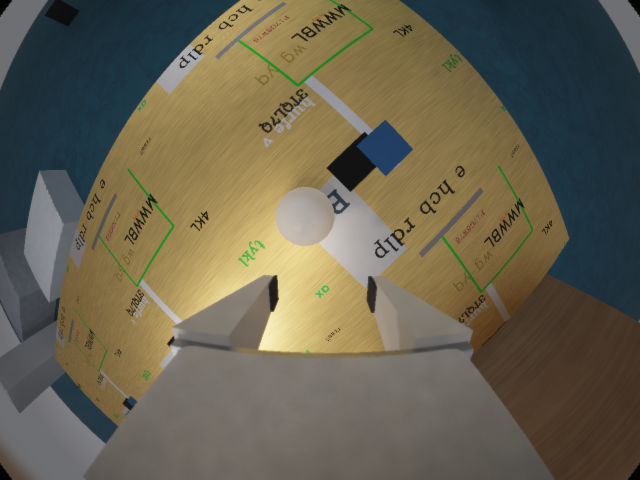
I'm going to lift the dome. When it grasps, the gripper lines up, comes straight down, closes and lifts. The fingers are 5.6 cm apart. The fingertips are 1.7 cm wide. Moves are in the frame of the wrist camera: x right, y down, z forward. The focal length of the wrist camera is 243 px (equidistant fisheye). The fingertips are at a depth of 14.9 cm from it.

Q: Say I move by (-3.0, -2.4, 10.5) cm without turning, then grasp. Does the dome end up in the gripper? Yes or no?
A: No
